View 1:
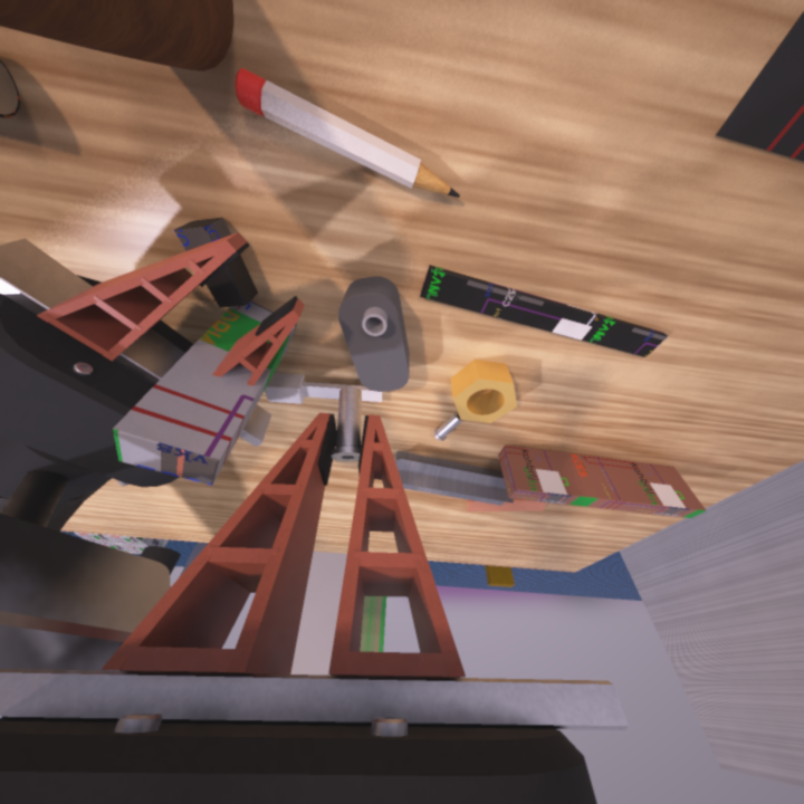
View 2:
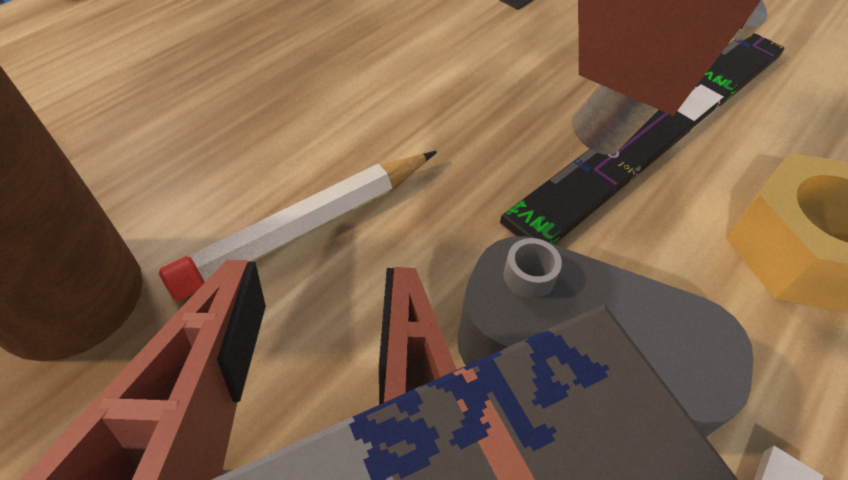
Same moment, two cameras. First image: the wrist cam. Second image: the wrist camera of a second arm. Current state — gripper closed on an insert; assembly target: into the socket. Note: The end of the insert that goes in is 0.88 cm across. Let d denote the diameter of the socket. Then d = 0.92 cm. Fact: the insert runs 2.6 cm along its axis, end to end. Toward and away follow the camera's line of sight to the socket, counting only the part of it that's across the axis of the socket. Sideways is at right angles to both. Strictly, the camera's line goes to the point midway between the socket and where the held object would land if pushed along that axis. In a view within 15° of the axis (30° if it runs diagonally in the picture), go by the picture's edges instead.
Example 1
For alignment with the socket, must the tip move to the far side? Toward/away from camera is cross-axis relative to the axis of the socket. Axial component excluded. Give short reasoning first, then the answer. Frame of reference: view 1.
View 1: tip at (350, 392), socket at (374, 325)
View 2: tip at (596, 131), socket at (534, 259)
Let g be the gap along the axis, d the offset away from view 1's camera, and s the offset to the right in view 1
s ≈ -4.0 mm
In view 1 it looks 27.3 mm out along the axis: 0.51 g + 0.86 d + 0.02 s = 27.3
In view 2 it looks 22.1 mm out along the axis: 0.6 g - 0.36 d + 0.72 s = 22.1
Solving: g = 44.8 mm, d = 5.3 mm
Answer: No

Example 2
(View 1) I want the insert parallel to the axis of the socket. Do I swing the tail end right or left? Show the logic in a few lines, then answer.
Tip at (350, 392)
20 mm back along its center line: (348, 440)
If it were straight, that would be at (341, 431)
The difference has a component of 8.6 px right
At about 2.84 px/mm, that's 8.6 / 2.84 = 3.0 mm
Its tail end leans asin(3.0 / 20) = 9° that way, so its tip points left
Answer: Left

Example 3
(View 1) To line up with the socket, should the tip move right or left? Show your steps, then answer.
Tip at (350, 392), socket at (374, 325)
Gap along the axis ≈ 44.8 mm
Pushed straight in, it lands at (364, 332)
Its miss has a component of 8.0 px left
Scale that way ≈ 2.02 px/mm
Offset = 8.0 / 2.02 = 4.0 mm
Answer: Right

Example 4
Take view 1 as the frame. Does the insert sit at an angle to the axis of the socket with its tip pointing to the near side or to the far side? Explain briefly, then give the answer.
If it were straight, the insert would be seen about 45° from end-on
It's seen about 61° from end-on
Its tail end leans 61 - 45 = 16° to the far side, so its tip points to the near side
Answer: Near side
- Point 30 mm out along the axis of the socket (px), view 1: (367, 361)
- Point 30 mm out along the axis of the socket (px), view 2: (565, 167)
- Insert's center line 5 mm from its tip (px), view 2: (615, 110)
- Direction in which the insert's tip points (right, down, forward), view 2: [-0.32, 0.48, 0.82]
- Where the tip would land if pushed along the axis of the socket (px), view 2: (540, 283)

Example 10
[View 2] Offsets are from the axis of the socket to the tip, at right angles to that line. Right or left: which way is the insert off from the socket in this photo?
It's off to the right.

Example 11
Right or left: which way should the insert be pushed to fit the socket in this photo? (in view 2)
It should be pushed to the left.
